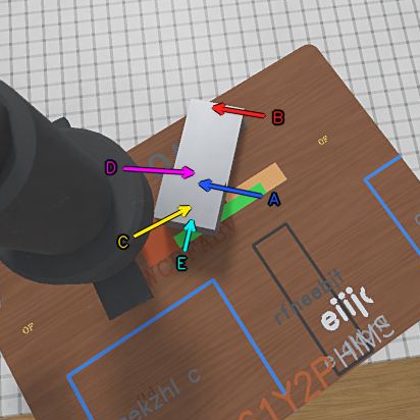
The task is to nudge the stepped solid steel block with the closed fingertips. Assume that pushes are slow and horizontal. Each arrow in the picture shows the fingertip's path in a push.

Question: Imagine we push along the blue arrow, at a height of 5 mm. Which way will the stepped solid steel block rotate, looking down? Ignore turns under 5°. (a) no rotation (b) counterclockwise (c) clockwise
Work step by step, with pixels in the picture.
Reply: The push goes from (261, 196) to (200, 183).
In the picture, it goes mostly left.
The center of mass is at (199, 180).
The push's line passes through the center of mass.
Pushing left, through the center of mass, slides it with almost no turn.
Answer: a
